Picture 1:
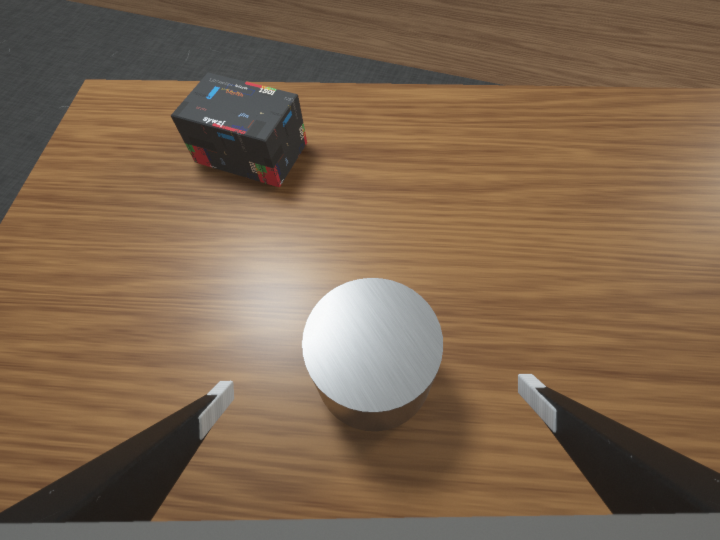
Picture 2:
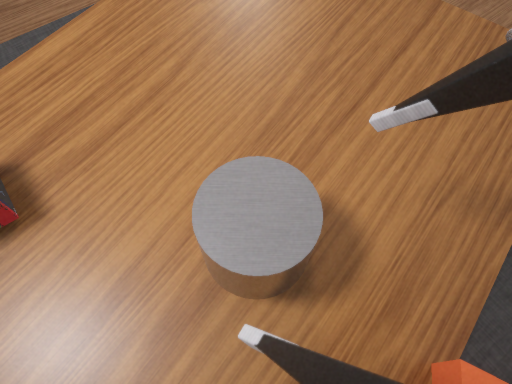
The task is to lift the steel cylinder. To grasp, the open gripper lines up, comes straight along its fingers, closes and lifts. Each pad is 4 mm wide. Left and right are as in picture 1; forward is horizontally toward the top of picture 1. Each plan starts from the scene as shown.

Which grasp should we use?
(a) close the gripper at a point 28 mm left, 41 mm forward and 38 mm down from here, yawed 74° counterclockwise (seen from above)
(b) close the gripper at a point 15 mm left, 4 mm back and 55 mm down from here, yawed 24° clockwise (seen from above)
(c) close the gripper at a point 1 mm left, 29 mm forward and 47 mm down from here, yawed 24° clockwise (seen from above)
(c)

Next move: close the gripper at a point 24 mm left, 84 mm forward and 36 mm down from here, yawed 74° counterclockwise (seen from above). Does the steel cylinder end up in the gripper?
No

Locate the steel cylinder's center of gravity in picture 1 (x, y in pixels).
[373, 356]

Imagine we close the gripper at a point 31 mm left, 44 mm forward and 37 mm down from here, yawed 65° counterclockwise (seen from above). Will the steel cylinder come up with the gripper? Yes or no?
No

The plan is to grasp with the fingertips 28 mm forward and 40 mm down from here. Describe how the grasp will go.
It's held firmly, and lifts cleanly.

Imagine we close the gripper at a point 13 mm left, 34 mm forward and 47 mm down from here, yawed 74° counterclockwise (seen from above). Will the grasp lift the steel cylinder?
Yes.
